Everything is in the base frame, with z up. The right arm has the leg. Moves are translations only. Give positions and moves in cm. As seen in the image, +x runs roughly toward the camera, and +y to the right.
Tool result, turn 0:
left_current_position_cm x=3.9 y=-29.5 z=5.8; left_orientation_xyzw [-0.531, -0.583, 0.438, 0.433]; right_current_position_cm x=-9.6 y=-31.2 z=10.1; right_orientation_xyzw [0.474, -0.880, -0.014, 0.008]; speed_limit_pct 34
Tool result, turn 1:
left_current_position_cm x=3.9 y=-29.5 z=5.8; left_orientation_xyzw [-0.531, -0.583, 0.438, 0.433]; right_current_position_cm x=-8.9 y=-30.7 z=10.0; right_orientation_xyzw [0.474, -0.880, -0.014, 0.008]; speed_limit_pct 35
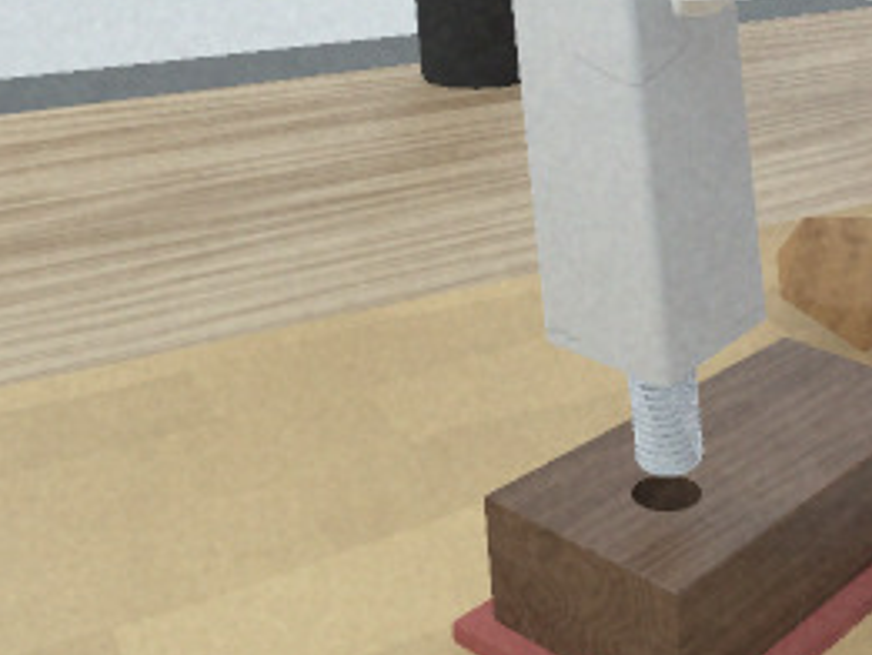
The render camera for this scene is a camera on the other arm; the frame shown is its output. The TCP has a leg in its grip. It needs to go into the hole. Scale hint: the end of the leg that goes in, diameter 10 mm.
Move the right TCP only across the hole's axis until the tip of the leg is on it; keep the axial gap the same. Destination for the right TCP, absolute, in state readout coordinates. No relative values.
x=-9.1 y=-30.8 z=10.0
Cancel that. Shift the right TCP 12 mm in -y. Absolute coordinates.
x=-8.9 y=-31.9 z=10.0
